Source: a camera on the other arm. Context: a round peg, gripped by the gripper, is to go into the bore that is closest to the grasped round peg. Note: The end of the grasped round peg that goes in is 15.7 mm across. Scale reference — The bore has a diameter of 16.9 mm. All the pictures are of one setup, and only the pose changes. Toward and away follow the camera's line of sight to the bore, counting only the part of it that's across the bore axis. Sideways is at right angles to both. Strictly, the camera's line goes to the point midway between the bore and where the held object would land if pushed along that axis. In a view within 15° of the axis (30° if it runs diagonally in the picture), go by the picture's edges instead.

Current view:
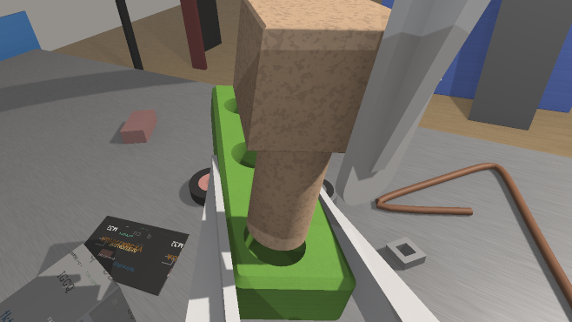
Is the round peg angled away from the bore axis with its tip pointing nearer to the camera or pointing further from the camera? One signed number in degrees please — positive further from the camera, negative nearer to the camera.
0

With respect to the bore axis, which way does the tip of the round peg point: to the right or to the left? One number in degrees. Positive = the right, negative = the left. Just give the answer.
0

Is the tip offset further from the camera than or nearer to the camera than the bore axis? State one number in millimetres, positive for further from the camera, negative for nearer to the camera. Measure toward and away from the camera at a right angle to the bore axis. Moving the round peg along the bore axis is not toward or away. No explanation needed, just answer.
-0.3
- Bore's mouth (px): [274, 238]
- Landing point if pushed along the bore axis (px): [272, 239]
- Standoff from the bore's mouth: 5.7 mm

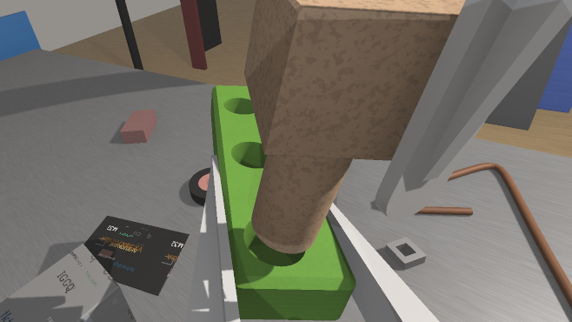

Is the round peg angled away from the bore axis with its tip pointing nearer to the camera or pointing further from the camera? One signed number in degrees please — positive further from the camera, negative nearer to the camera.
4

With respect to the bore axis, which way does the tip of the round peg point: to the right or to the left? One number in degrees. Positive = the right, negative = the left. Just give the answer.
-3

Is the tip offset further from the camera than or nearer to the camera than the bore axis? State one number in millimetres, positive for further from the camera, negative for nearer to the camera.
-4.3
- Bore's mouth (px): [274, 238]
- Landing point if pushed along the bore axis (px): [276, 252]
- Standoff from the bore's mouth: 10.9 mm

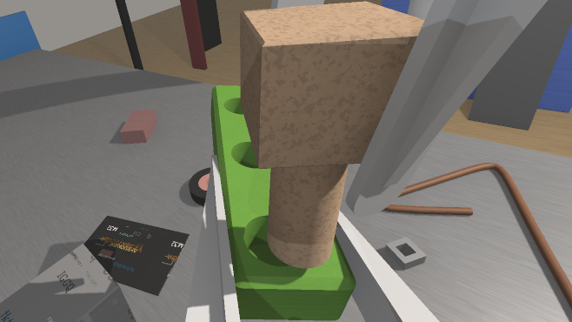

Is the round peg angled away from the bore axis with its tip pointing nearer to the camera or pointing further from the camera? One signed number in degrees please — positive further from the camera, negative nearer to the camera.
0

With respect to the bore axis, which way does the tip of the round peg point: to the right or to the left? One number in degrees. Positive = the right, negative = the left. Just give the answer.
6

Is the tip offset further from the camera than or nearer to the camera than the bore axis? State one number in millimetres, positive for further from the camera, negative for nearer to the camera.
-2.4
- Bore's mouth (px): [274, 238]
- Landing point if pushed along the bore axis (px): [294, 253]
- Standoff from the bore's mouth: 5.0 mm
